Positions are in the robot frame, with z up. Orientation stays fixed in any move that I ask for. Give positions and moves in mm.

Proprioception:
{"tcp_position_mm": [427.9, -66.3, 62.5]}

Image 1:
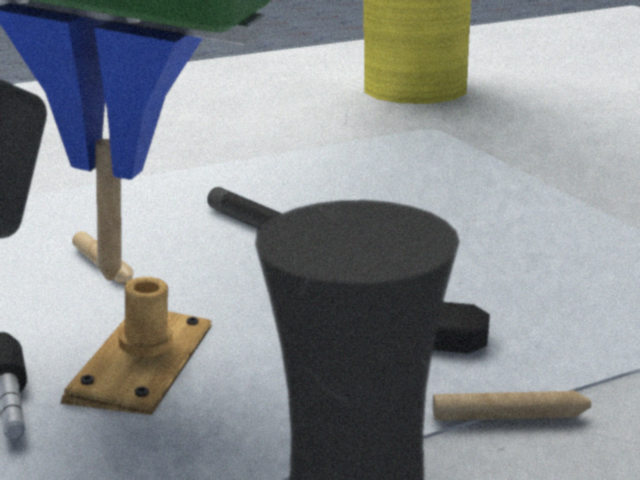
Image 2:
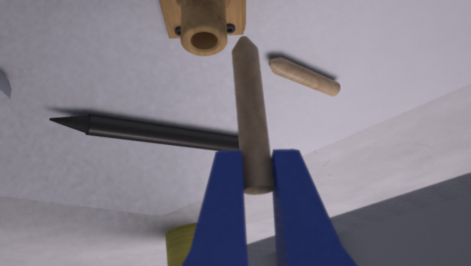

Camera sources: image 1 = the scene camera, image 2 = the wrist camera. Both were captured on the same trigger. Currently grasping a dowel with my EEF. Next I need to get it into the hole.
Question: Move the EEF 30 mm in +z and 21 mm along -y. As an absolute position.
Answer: [427.9, -87.3, 92.5]
